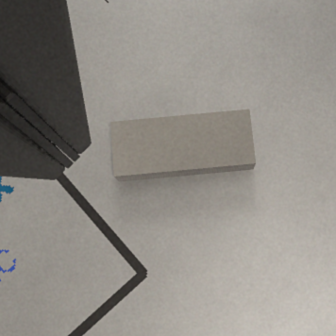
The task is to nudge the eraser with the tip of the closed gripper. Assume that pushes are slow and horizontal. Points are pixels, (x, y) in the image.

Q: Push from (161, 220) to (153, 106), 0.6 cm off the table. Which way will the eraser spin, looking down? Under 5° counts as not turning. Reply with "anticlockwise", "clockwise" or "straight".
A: clockwise
